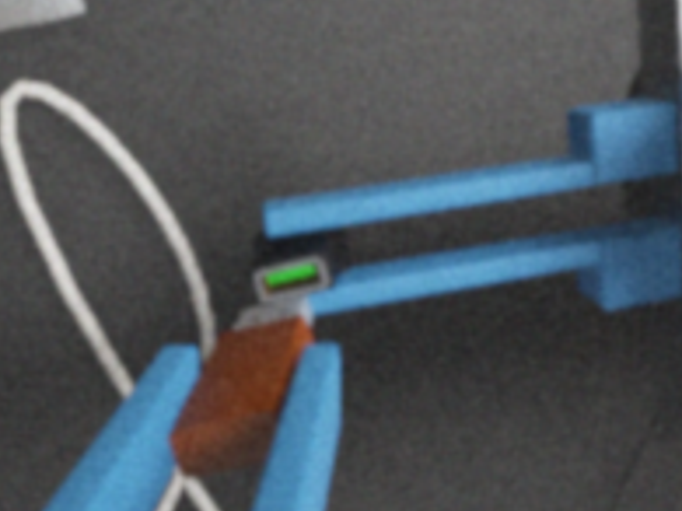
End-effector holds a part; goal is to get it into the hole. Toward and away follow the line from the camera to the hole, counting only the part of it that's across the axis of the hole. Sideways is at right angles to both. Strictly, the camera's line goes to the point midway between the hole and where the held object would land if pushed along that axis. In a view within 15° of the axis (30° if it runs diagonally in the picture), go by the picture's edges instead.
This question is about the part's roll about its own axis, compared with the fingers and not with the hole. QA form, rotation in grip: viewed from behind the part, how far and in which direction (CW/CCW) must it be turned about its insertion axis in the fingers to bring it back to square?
14° CW

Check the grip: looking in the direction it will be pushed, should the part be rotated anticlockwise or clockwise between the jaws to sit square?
It should be rotated clockwise between the jaws.

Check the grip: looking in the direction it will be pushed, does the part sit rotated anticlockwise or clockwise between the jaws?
It sits rotated anticlockwise between the jaws.
